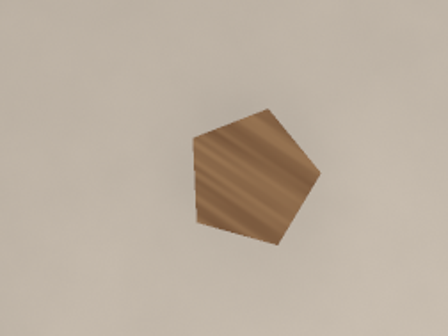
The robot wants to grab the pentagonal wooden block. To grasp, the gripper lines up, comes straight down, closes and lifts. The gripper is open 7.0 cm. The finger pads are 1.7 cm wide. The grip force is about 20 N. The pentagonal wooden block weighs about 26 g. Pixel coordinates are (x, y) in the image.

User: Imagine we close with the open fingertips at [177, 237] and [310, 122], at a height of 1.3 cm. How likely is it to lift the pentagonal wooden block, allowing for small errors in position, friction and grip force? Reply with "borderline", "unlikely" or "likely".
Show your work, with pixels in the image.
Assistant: Way in: clear.
The fingers overlap it by 1.3 cm from their tips.
Width at the pads: 4.8 cm
Once gripped, the pads press on it head-on.
Weight: about 26 g
Center of mass: [249, 174], 0.2 cm horizontally from the middle of where it's gripped
The pads can hold that.
Answer: likely
